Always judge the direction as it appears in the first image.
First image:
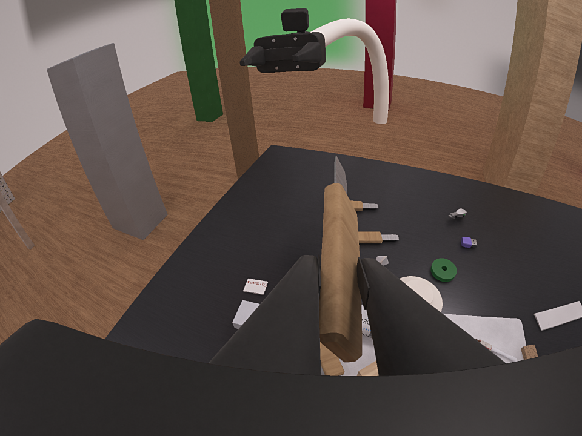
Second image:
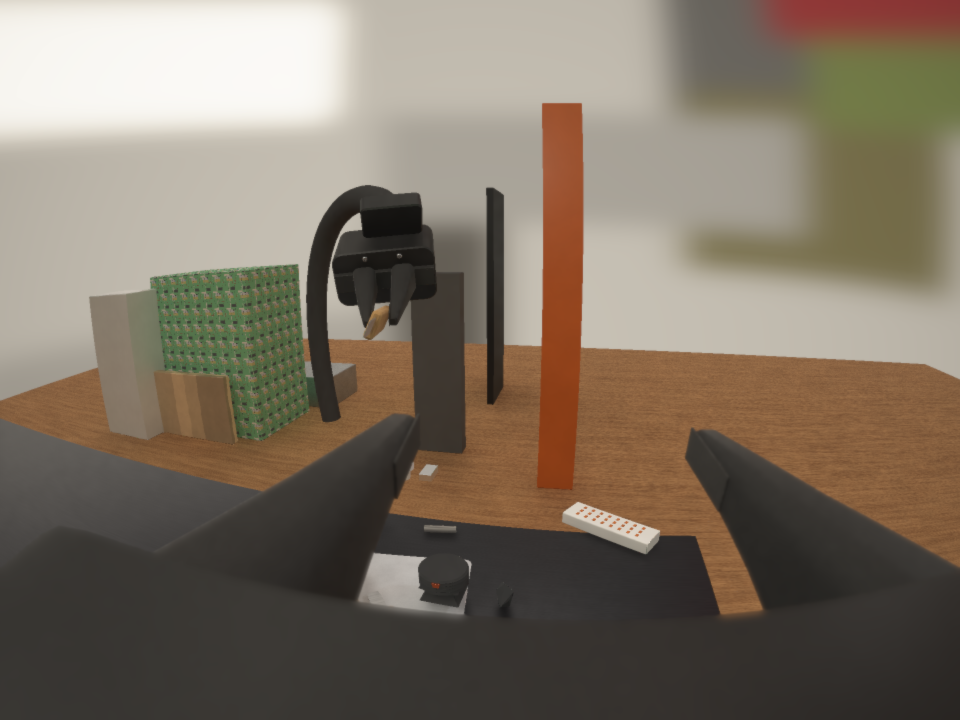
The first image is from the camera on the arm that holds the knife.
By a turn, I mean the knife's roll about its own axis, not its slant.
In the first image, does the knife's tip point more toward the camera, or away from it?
away
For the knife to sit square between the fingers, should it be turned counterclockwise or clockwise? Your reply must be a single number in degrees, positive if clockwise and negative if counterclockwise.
28.8
